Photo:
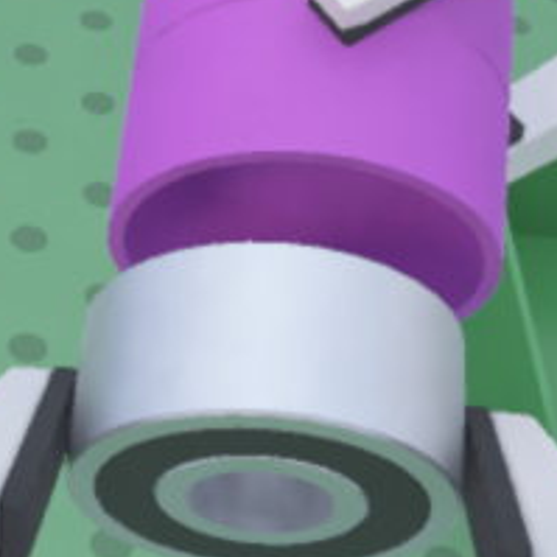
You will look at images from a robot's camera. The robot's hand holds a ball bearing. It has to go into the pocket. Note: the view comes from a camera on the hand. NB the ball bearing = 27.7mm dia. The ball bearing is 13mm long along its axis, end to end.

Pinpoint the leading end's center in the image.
(271, 346)
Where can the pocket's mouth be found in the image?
(301, 260)
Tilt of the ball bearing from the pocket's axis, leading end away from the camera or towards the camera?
away
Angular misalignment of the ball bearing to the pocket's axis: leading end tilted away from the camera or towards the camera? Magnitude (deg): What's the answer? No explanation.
away, 3°
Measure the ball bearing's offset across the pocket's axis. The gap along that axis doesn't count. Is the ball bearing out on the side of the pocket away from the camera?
No
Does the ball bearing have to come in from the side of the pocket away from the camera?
No
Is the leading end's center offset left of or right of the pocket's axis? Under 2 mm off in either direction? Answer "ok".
ok
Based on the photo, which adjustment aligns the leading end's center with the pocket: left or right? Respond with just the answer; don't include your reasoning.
right
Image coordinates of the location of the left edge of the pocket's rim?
(123, 243)
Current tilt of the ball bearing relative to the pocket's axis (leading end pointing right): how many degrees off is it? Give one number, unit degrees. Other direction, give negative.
-2
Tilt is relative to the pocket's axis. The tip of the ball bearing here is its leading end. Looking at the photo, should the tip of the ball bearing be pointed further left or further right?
It should be pointed further right.
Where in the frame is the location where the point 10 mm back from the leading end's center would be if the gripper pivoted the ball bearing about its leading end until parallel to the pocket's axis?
(258, 472)
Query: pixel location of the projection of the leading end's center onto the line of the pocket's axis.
(289, 379)
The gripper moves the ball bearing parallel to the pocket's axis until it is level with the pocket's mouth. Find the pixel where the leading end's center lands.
(285, 224)
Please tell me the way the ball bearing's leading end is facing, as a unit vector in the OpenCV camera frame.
[0.10, -0.89, 0.45]
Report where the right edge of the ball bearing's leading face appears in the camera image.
(462, 360)
